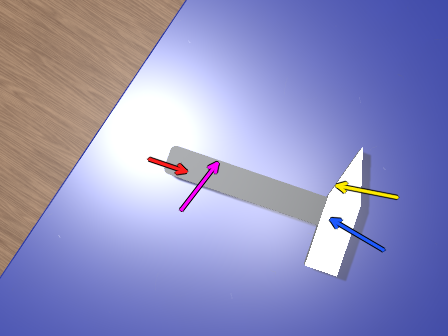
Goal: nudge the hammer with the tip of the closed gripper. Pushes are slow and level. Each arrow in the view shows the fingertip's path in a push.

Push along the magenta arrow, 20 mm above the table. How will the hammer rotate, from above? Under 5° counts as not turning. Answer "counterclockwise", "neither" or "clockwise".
clockwise
